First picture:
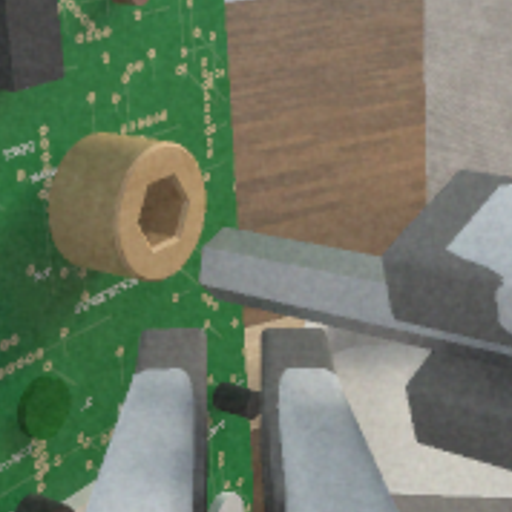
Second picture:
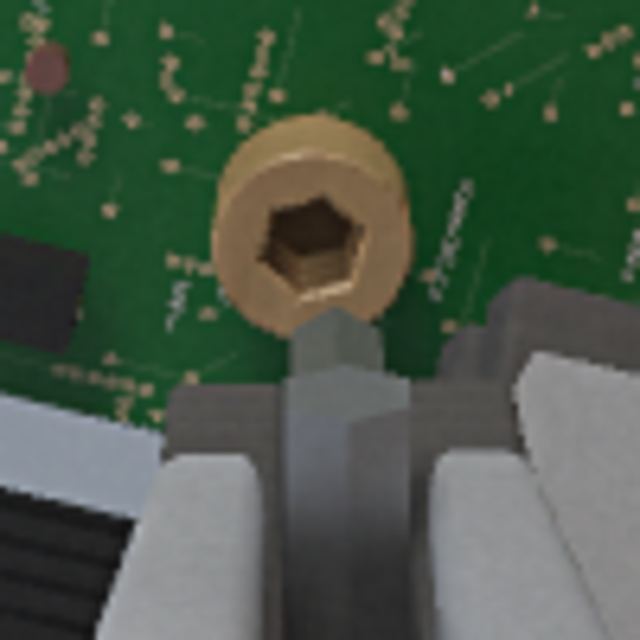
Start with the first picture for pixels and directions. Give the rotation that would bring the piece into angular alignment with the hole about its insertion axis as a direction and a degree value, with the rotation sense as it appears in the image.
clockwise 15 deg
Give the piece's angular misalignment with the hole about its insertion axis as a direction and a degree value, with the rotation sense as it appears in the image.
anticlockwise 15 deg
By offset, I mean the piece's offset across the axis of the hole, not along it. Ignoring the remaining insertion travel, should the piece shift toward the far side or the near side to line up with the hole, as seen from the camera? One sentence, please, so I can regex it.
It should shift toward the far side.
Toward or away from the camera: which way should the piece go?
Away from the camera
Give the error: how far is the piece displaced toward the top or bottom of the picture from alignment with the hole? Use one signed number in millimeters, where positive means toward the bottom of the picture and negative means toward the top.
+4 mm
